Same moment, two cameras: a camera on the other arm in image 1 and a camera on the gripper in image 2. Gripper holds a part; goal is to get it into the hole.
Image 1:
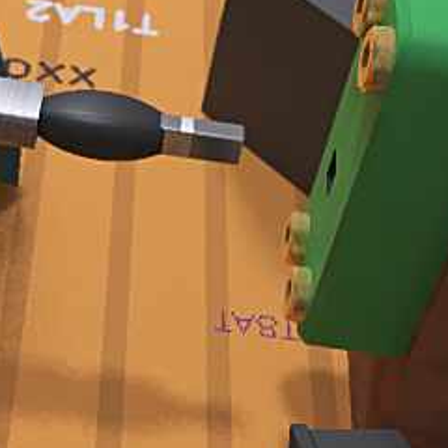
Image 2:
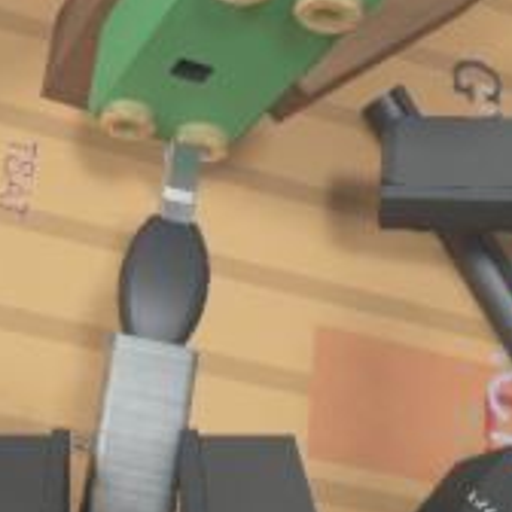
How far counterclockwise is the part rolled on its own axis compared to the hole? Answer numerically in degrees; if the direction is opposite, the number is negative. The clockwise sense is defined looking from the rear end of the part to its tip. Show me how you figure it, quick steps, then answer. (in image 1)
Across its tip, its midline runs from [237, 159] to [243, 132]
Matched to the hole, that would run from [237, 157] to [243, 133]
So it's rolled about 9° counterclockwise
=> 9
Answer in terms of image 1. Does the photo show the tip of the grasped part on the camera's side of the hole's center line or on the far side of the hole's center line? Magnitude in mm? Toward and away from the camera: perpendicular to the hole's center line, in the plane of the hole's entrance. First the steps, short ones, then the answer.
Image 1: tip at [240, 145], hole at [331, 172]
Image 2: tip at [184, 149], hole at [191, 71]
Let g be the gap along the axis, d the offset away from image 1's camera, and s the offset downward in image 1
s ≈ -1.5 mm
In image 1 it looks 10.6 mm out along the axis: 0.98 g + 0.18 d = 10.6
In image 2 it looks 0.6 mm across the axis (right is positive): -0.93 d + 0.37 s = 0.6
Solving: g = 11.0 mm, d = -1.2 mm
=> camera's side, 1.2 mm
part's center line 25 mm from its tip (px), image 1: [25, 114]
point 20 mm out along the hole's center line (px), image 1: [160, 147]
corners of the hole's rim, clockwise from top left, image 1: [335, 147], [336, 170], [327, 197], [326, 174]
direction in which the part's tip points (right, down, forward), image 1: [0.99, 0.15, -0.01]
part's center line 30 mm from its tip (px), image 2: [143, 409]
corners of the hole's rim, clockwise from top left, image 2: [181, 57], [215, 68], [201, 84], [168, 73]
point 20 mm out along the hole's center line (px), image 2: [166, 229]
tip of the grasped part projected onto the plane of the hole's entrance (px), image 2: [198, 63]
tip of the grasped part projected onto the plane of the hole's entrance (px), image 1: [335, 159]
